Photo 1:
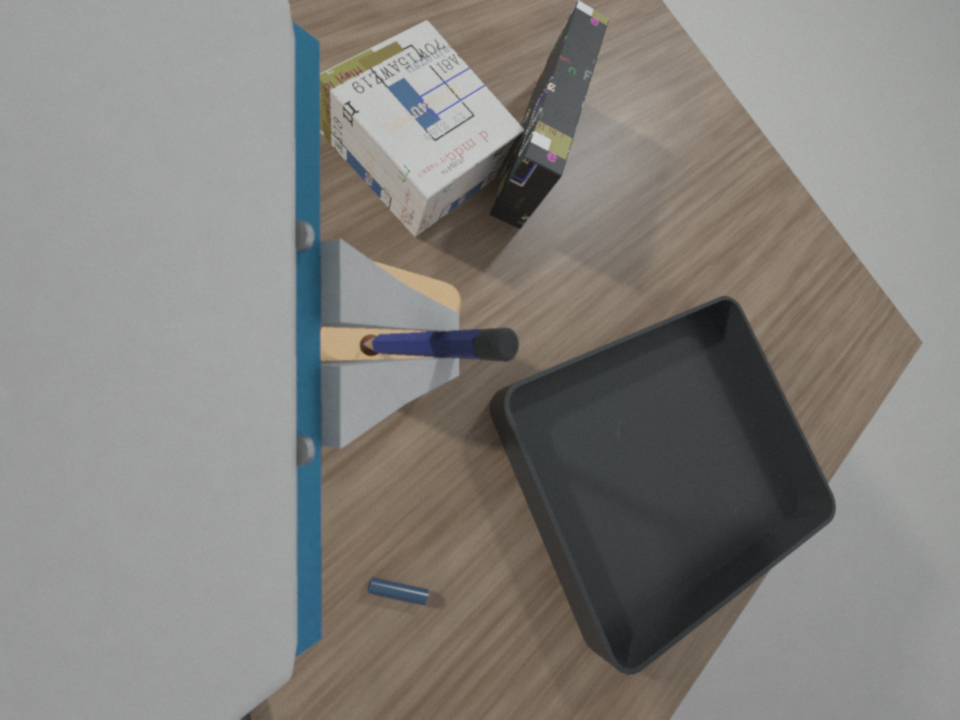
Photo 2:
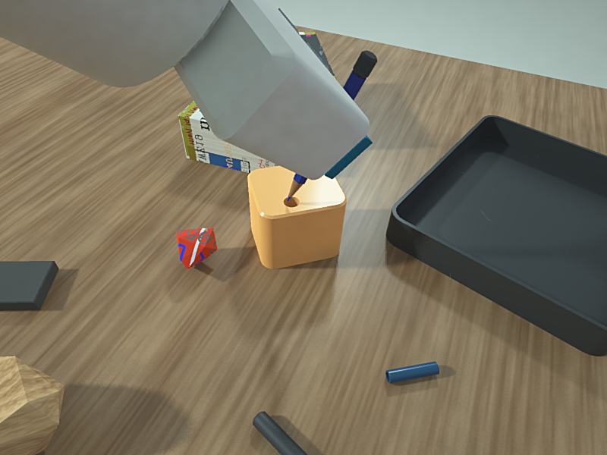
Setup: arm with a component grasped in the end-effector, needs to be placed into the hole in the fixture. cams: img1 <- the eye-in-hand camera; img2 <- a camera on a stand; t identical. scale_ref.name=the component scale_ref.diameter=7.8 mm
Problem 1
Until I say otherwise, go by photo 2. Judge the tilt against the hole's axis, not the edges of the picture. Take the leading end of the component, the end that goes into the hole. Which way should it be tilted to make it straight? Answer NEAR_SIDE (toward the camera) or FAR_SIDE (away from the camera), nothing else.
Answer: NEAR_SIDE
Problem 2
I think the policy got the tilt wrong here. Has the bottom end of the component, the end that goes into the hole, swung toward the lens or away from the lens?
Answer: away
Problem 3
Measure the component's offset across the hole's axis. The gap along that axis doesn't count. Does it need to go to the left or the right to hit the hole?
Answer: right
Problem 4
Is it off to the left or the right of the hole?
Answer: left
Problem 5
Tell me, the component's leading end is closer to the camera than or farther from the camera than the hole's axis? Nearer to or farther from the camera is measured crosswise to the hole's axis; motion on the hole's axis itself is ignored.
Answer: closer
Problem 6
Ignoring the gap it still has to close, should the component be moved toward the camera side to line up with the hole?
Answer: No
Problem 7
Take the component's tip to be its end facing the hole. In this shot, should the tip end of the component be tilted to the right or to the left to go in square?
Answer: It should be tilted to the right.
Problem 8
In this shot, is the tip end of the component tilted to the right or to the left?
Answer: It's tilted to the left.
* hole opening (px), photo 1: (371, 345)
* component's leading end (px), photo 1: (364, 344)
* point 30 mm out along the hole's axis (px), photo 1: (376, 324)
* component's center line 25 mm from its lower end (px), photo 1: (389, 344)
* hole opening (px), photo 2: (291, 201)
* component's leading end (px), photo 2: (287, 200)
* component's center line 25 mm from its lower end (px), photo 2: (305, 169)
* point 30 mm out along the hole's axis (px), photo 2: (292, 158)
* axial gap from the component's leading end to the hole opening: 2.2 mm
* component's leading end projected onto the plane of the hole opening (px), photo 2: (287, 203)
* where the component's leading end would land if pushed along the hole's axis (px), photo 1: (364, 345)
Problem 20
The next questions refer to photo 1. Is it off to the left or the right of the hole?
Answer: left
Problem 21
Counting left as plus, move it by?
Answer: -2.8 mm
